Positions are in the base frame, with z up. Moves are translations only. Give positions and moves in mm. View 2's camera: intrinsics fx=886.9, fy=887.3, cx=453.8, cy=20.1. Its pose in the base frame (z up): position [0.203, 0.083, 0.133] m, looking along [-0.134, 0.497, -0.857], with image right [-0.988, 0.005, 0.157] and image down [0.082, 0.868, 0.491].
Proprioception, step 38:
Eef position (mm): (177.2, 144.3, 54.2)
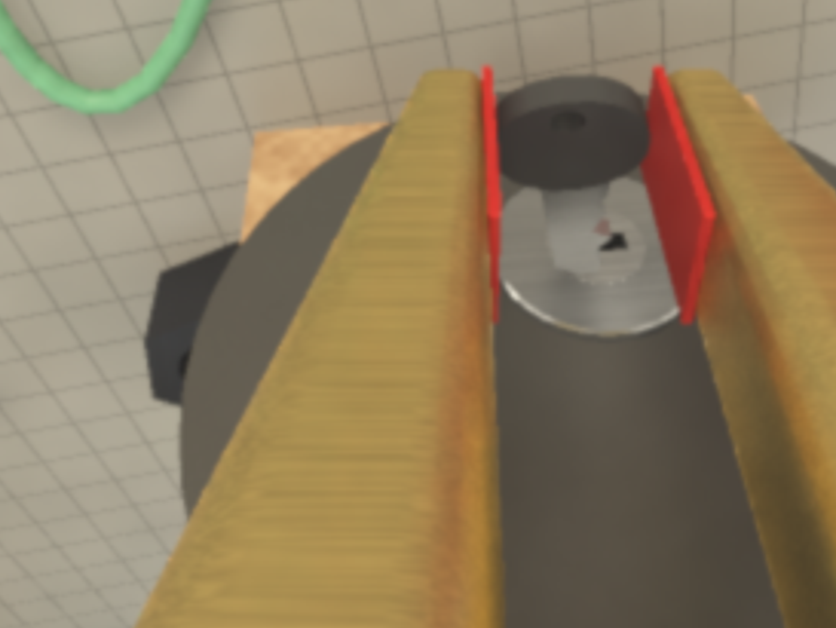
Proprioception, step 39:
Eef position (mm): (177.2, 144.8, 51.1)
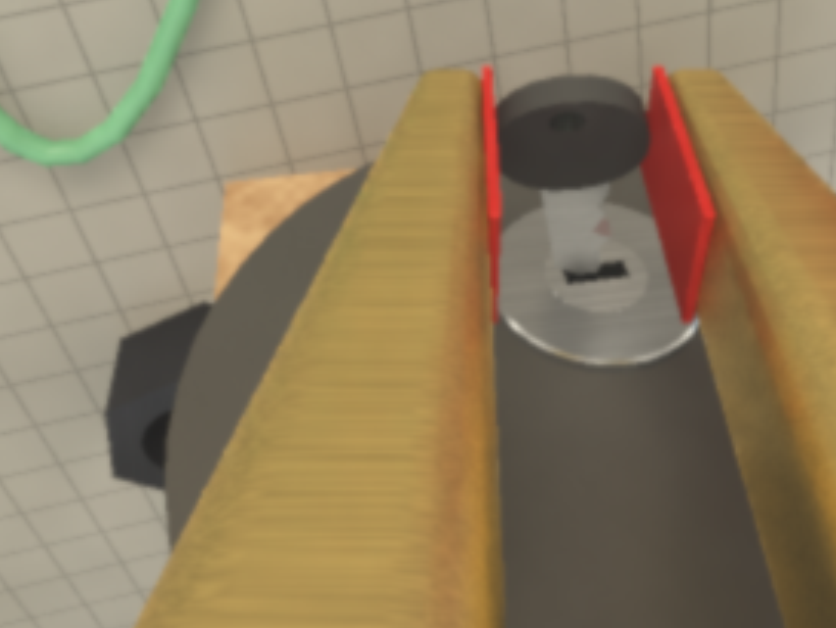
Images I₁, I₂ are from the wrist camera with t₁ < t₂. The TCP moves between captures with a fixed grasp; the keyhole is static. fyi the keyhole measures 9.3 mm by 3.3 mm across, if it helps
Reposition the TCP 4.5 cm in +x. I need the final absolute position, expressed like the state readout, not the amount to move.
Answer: (222.2, 144.8, 51.1)

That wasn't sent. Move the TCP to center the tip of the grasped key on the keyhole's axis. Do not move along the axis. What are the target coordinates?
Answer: (176.0, 144.8, 52.1)

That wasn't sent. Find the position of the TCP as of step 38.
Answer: (177.2, 144.3, 54.2)
